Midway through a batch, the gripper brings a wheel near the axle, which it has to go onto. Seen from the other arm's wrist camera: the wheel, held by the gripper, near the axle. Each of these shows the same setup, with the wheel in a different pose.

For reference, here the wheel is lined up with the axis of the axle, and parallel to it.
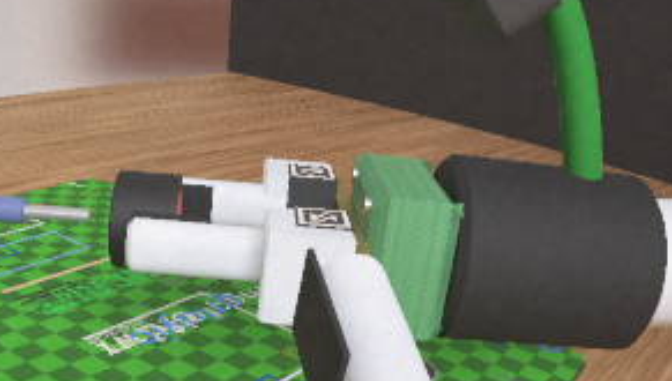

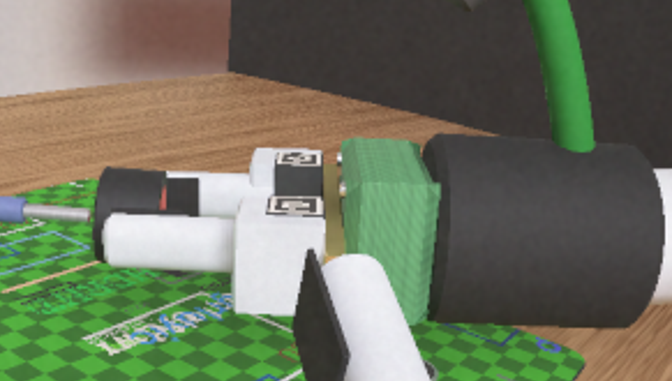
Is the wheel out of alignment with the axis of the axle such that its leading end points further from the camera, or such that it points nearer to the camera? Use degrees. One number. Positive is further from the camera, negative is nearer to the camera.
0

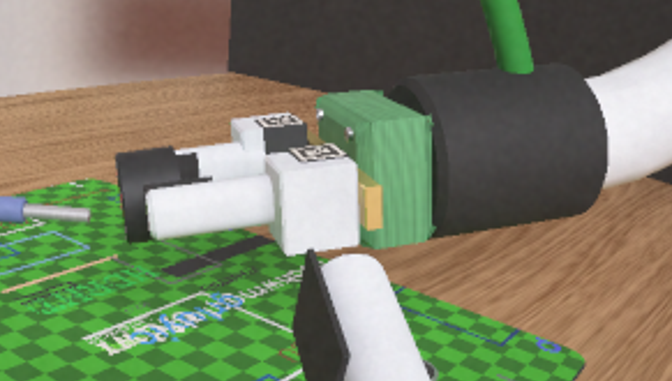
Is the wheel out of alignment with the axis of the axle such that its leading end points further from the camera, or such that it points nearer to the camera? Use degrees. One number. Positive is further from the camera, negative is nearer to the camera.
-9

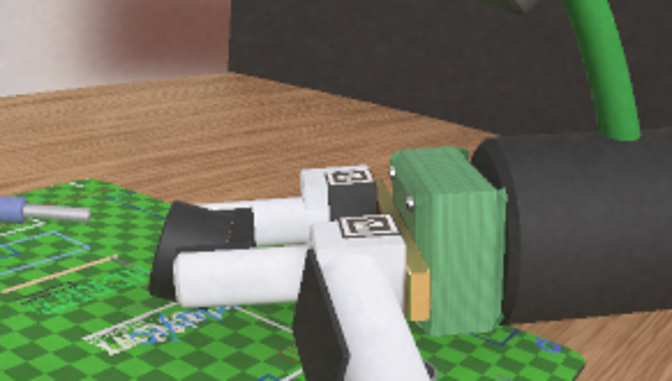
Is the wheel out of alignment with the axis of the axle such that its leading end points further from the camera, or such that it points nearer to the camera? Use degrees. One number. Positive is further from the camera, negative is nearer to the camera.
0

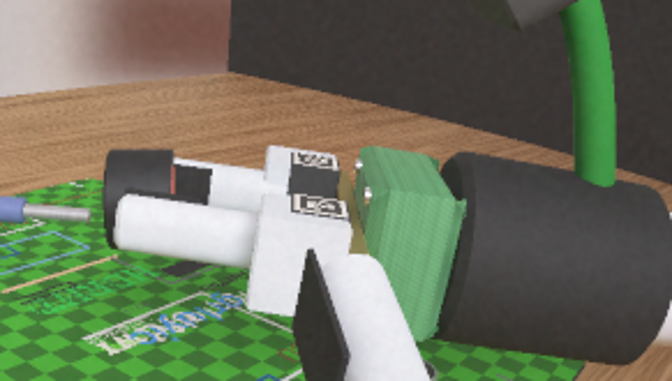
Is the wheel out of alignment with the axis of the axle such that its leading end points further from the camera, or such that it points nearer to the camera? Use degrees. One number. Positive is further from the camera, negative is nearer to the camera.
-2

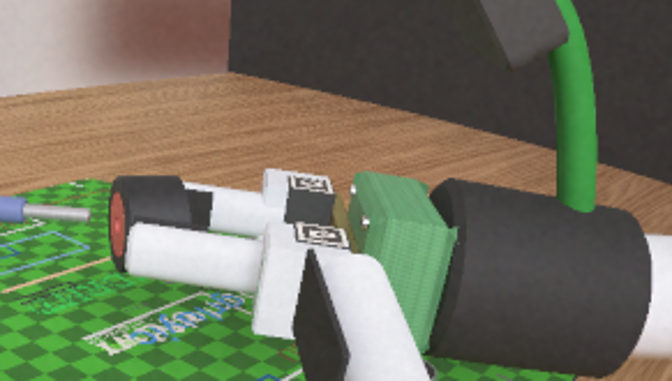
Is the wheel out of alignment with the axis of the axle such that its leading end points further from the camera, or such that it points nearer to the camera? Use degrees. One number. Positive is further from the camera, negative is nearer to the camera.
-21

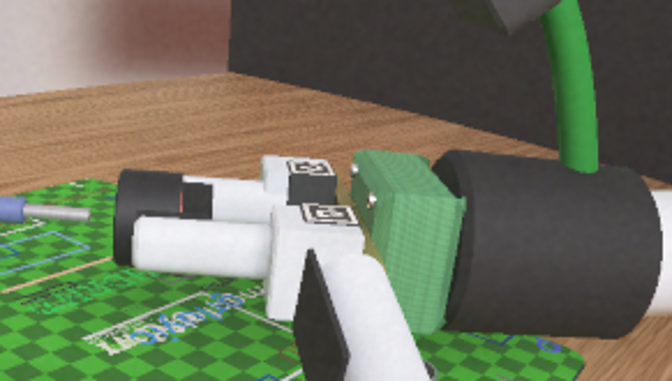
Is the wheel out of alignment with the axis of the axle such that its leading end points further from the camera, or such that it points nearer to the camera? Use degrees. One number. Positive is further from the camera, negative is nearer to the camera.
-2

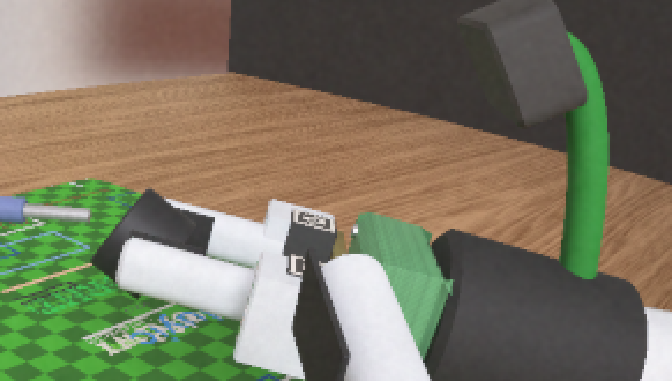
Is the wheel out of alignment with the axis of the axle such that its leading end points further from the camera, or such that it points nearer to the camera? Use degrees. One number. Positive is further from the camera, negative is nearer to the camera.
-6
